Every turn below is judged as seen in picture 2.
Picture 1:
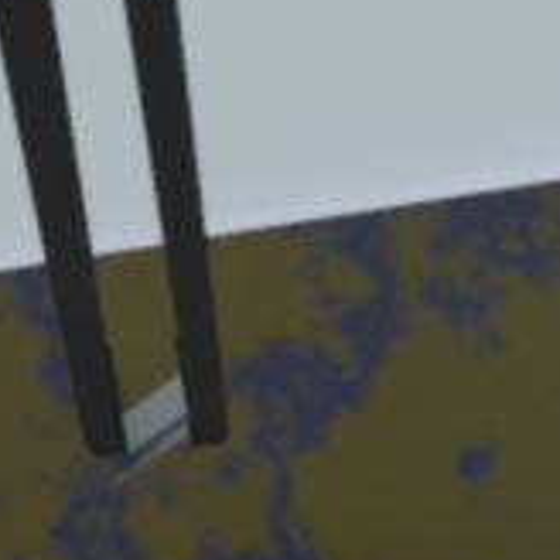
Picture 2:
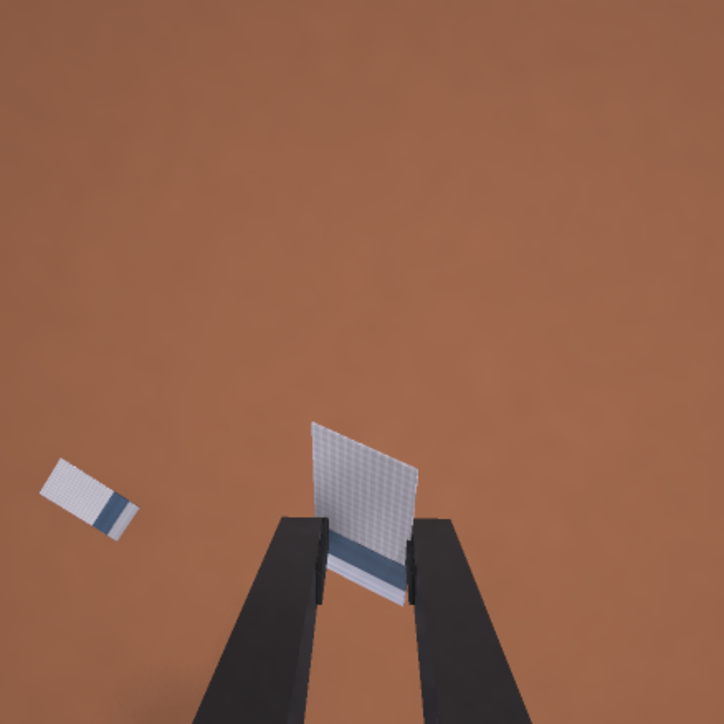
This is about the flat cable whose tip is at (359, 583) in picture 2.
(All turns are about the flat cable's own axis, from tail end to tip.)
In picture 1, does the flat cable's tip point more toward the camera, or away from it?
Toward
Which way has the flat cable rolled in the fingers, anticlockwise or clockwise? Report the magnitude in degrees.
Clockwise, 31 deg
